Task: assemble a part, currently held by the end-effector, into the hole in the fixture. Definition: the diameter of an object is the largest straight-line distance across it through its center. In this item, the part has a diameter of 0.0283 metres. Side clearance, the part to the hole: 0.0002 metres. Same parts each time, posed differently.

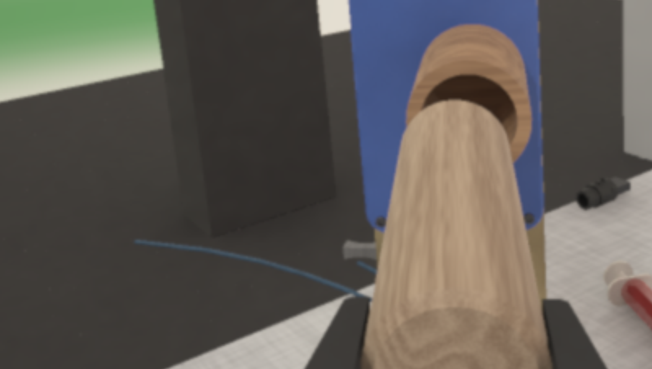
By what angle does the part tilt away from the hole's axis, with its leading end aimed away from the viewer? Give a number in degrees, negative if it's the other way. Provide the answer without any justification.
1

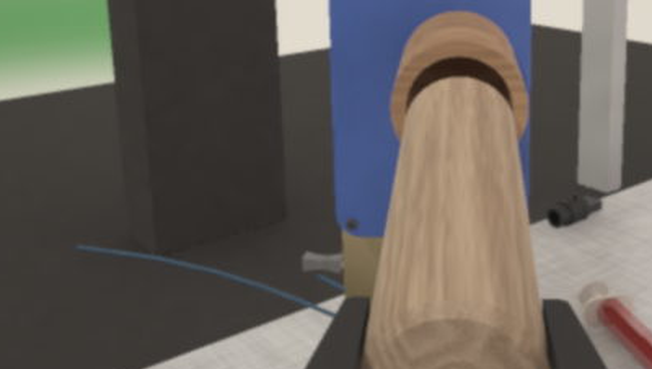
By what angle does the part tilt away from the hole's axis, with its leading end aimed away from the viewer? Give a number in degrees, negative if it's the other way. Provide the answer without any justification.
-5

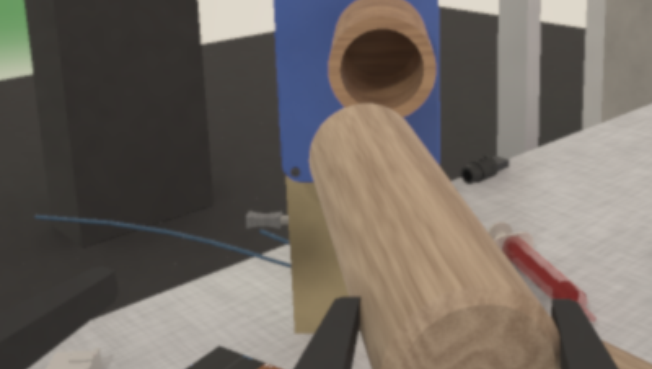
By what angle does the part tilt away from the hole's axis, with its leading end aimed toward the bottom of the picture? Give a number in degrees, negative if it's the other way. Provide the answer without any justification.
0

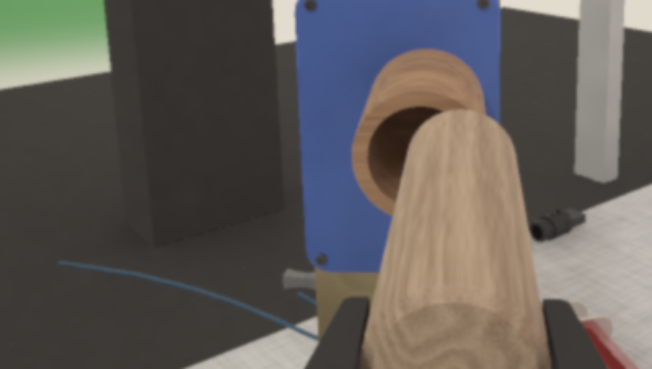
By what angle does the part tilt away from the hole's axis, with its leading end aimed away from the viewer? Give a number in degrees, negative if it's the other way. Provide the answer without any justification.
2

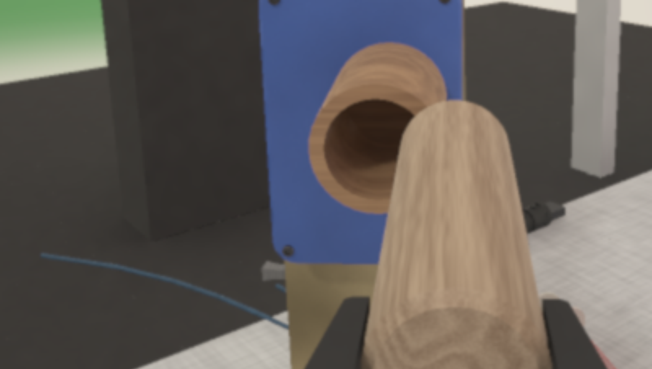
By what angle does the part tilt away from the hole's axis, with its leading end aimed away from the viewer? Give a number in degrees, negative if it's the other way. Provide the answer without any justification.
0

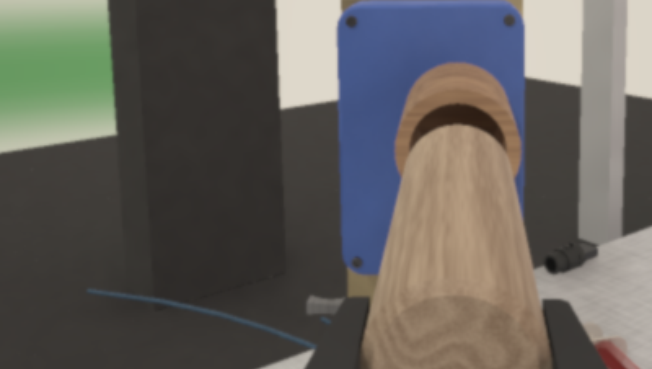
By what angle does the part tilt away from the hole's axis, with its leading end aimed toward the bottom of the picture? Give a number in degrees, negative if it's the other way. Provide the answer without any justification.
0

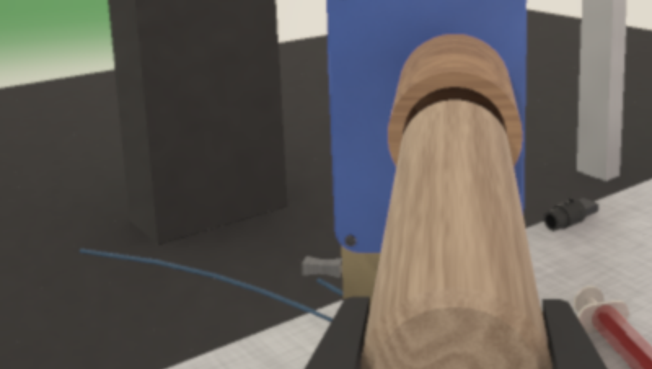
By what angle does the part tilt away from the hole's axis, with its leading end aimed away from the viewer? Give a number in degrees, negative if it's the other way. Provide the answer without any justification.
0

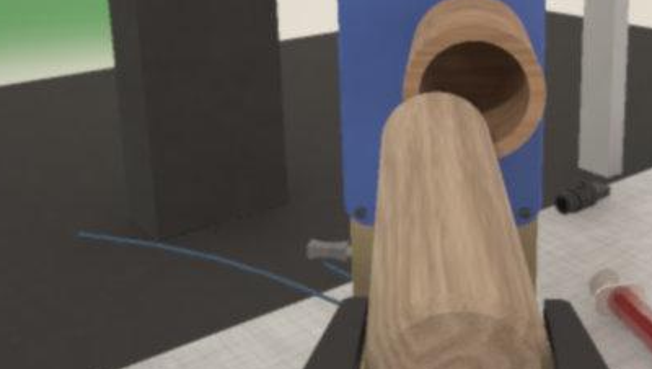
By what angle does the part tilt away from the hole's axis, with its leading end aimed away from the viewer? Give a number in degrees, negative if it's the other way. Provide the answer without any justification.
-2
